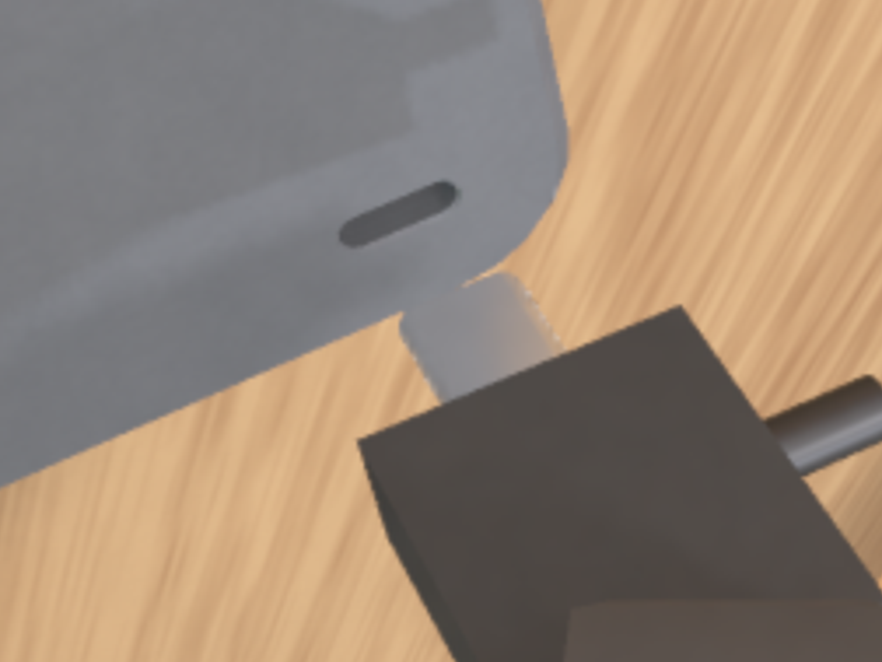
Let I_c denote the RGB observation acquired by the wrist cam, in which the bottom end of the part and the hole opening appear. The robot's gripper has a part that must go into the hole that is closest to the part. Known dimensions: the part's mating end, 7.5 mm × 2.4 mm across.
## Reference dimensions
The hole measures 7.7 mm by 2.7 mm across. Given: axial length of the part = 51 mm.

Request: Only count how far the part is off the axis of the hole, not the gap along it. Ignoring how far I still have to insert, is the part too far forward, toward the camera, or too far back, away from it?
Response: It's too far forward.
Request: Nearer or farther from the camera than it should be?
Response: nearer
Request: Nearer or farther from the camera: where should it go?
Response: farther
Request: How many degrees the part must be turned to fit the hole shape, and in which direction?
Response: 4° counterclockwise
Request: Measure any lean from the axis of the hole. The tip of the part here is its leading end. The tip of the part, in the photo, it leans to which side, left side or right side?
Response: left
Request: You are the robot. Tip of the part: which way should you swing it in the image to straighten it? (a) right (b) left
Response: a
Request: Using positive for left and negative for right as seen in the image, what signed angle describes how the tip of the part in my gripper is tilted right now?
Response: 2°
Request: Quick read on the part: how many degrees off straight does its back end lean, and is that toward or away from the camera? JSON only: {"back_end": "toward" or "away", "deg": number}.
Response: {"back_end": "toward", "deg": 4}
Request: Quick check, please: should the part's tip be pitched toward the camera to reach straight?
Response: Yes
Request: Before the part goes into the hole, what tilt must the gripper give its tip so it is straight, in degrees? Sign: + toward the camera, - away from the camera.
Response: +4°
